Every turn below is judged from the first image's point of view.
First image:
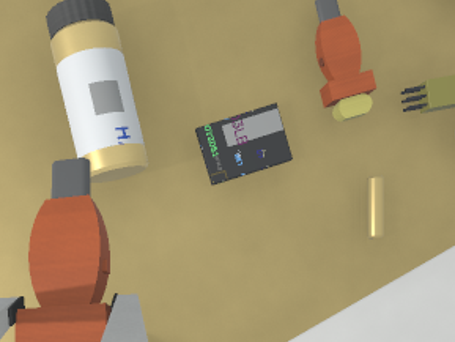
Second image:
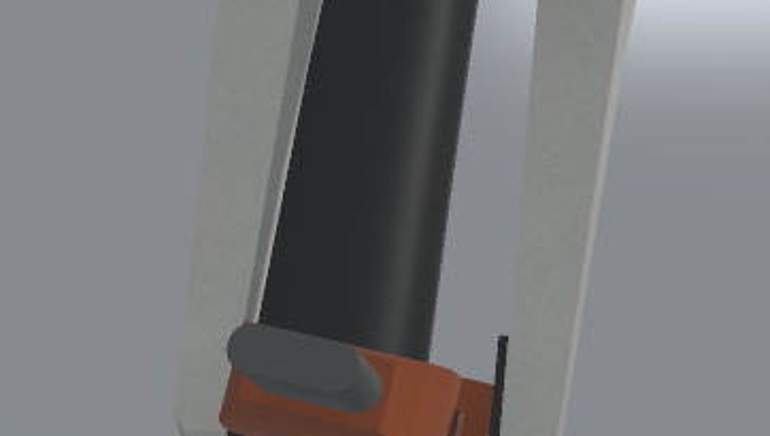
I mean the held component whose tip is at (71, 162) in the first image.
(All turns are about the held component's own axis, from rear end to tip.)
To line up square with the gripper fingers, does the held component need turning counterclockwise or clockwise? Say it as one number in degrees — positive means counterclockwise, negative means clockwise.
-10.5
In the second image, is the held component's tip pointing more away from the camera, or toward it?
Toward
